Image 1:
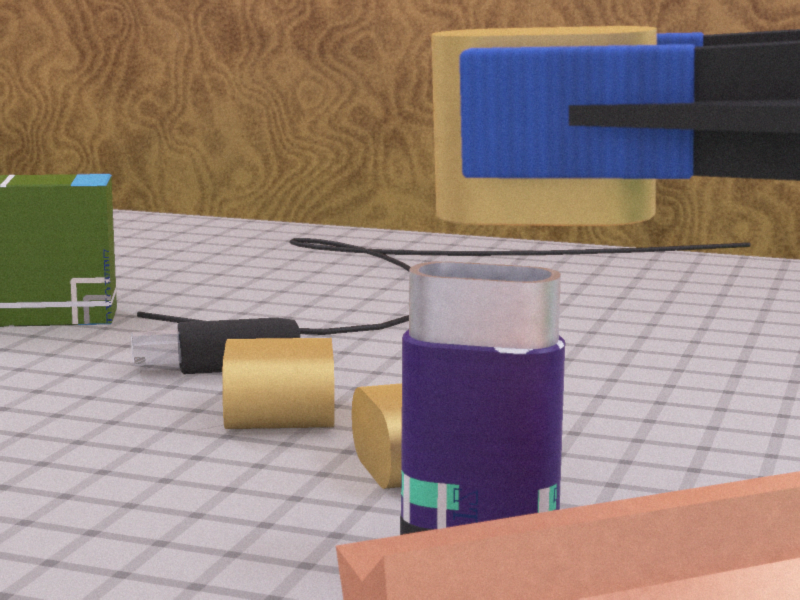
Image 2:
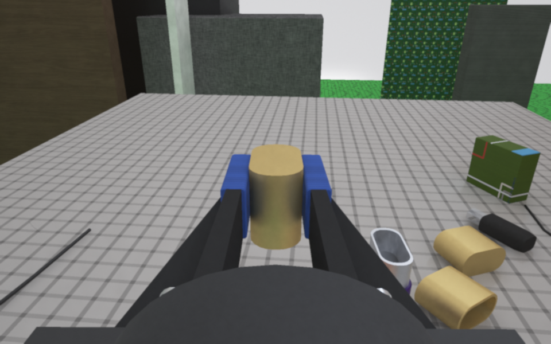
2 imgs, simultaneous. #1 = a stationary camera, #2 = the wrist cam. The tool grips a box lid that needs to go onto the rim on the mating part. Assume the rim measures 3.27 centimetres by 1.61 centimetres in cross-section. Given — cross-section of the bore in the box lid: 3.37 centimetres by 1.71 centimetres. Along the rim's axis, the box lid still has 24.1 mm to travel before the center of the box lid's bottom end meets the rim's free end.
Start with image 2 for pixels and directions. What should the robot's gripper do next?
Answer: Tilt the box lid's tail end 2° closer to the camera, pivoting on its bottom. Shift the box lid 53 mm right and 31 mm farther from the camera. Then push it straight on.
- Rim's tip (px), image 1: (484, 271)
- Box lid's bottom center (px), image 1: (544, 214)
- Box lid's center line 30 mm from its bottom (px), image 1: (542, 37)
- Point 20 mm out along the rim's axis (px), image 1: (486, 179)
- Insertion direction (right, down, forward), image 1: [-0.01, 0.97, 0.24]
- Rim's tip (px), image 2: (390, 245)
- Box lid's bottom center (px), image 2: (275, 226)
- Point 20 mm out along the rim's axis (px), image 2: (395, 210)
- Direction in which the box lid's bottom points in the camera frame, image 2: [0.00, 0.93, 0.37]
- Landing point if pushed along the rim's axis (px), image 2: (275, 271)
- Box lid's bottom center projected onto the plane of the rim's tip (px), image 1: (540, 350)
